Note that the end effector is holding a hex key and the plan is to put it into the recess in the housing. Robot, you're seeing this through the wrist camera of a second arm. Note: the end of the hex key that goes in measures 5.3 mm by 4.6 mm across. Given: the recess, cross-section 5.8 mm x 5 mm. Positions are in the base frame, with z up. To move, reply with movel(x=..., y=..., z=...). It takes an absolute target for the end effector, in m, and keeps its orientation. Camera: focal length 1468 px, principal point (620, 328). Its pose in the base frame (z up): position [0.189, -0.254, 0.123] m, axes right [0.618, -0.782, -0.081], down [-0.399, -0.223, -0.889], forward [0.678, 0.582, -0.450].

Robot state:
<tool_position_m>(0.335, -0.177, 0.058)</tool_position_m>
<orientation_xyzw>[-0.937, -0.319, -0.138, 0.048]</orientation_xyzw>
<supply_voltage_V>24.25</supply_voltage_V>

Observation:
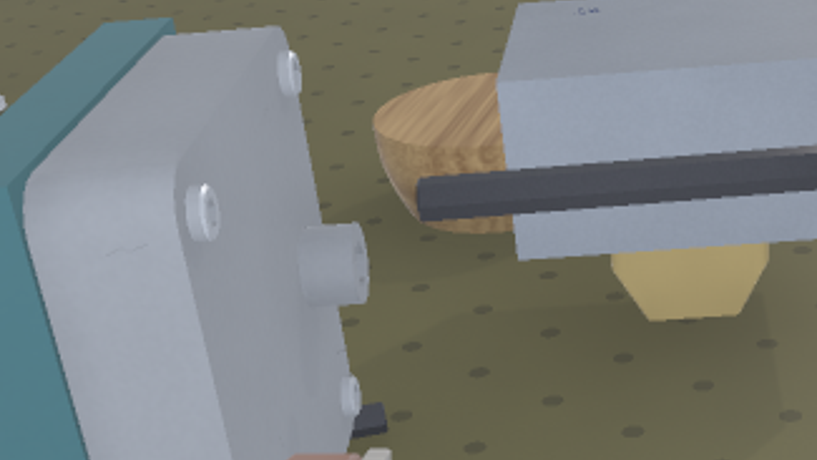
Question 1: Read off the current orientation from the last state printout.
[-0.937, -0.319, -0.138, 0.048]

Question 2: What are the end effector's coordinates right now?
(0.335, -0.177, 0.058)

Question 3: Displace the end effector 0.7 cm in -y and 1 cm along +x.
movel(x=0.345, y=-0.184, z=0.058)
